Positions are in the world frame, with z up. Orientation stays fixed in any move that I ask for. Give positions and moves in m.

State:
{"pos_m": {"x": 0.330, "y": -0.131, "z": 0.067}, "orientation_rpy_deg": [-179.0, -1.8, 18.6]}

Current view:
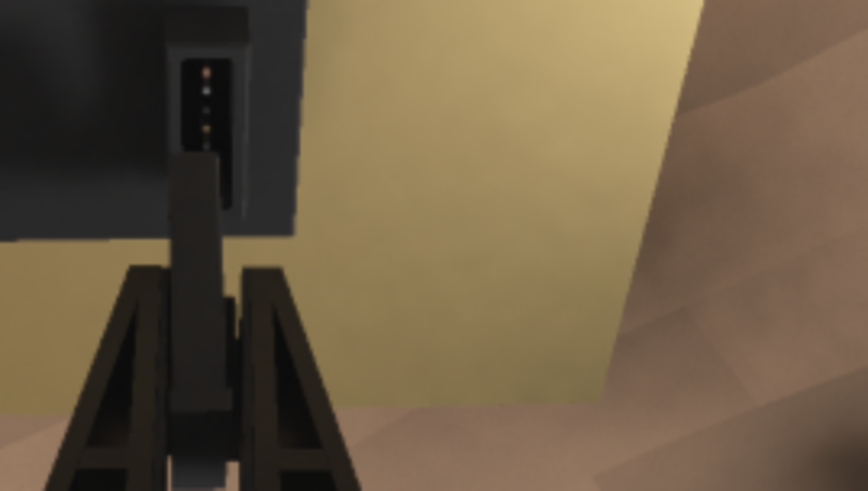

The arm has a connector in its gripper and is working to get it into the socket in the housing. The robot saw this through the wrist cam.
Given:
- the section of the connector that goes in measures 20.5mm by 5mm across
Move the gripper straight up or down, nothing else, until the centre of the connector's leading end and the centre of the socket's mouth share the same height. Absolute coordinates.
{"x": 0.330, "y": -0.131, "z": 0.062}

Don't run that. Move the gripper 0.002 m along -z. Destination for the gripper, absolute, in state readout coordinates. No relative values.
{"x": 0.330, "y": -0.131, "z": 0.065}
